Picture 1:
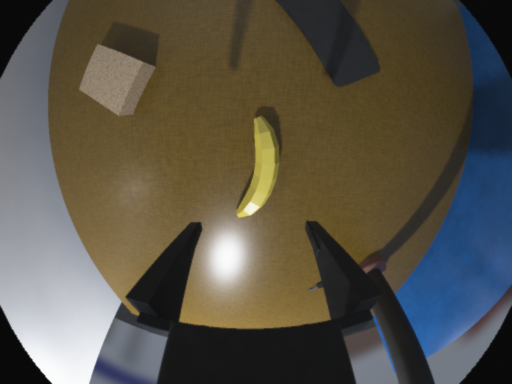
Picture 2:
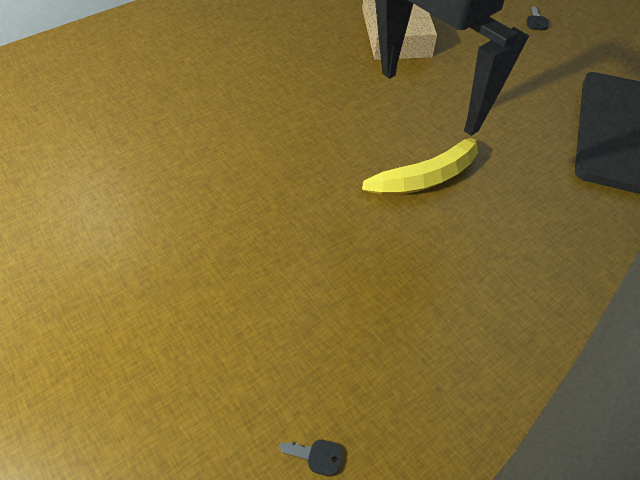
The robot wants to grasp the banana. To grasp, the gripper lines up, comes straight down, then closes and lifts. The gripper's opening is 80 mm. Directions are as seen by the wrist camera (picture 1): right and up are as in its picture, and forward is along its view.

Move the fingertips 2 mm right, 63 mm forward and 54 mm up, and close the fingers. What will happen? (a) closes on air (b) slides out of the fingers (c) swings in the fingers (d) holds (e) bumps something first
d
